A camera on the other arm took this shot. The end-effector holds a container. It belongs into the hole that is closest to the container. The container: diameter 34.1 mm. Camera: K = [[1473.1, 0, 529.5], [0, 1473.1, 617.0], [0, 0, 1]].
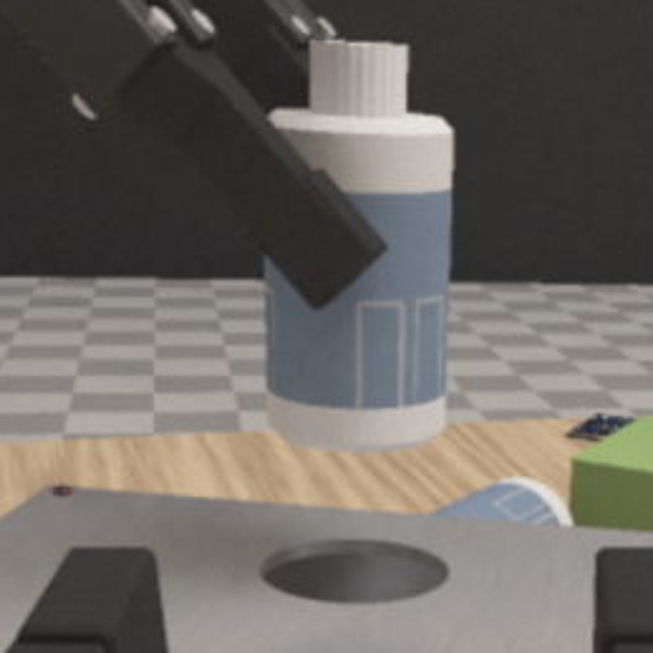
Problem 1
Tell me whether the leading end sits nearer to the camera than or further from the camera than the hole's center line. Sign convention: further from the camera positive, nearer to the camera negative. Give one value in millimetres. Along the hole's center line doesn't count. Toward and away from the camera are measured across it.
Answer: 0.0

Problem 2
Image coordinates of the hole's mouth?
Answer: [355, 569]

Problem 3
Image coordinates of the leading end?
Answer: [356, 432]

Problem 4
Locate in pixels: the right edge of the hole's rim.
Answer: [449, 570]

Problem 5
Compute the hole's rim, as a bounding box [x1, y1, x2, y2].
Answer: [259, 539, 449, 603]

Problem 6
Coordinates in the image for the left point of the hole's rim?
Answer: [259, 568]

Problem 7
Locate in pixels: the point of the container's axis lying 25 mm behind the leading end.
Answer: [357, 302]

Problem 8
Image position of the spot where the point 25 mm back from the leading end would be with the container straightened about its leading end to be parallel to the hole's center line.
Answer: [357, 302]

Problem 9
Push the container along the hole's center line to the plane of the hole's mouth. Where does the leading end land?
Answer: [355, 569]
